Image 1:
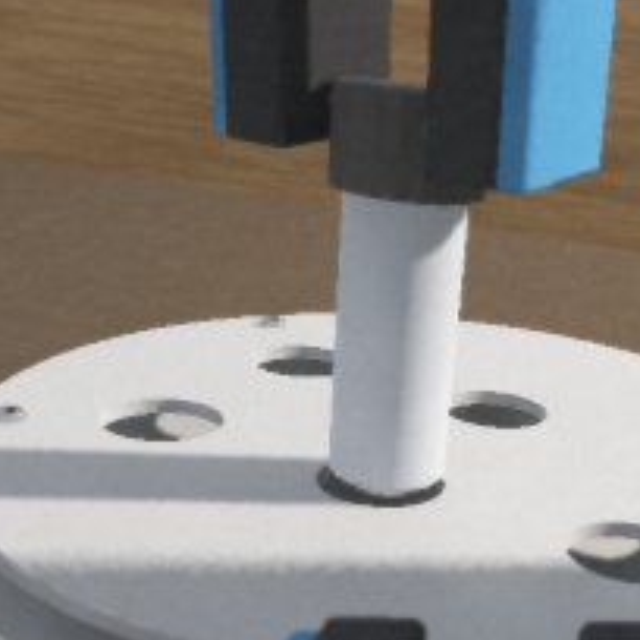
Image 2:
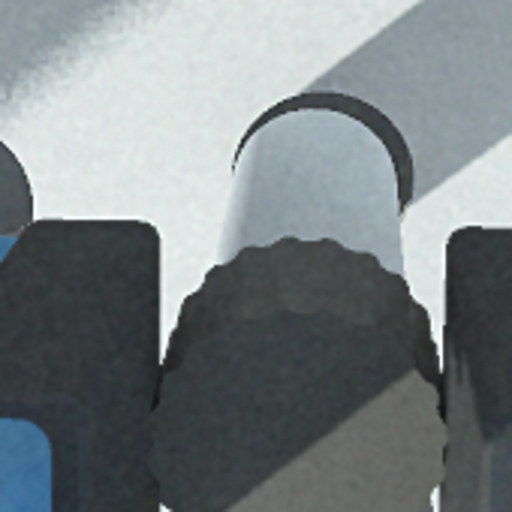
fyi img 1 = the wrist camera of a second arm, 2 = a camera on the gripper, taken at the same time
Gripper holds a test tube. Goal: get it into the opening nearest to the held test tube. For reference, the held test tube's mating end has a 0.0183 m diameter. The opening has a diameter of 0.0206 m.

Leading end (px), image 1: (385, 471)
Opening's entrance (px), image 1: (380, 480)
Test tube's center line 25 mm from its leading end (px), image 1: (397, 318)
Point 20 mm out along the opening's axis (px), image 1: (387, 360)
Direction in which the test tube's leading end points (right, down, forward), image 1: [-0.12, 0.92, 0.38]
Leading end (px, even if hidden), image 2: (314, 184)
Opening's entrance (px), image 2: (323, 179)
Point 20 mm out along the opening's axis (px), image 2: (319, 242)
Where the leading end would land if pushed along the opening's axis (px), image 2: (315, 179)
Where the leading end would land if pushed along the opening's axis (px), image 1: (385, 482)

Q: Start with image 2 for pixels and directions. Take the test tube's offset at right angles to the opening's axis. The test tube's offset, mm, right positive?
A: -1 mm

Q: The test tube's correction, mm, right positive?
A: 1 mm

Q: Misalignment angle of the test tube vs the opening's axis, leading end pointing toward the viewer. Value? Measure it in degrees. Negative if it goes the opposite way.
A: 1

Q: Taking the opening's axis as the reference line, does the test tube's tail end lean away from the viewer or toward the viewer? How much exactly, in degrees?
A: 1° away

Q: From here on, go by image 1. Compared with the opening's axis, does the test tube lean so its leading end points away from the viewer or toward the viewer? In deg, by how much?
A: 1° toward

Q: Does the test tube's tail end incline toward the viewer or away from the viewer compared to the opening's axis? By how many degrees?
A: 1° away
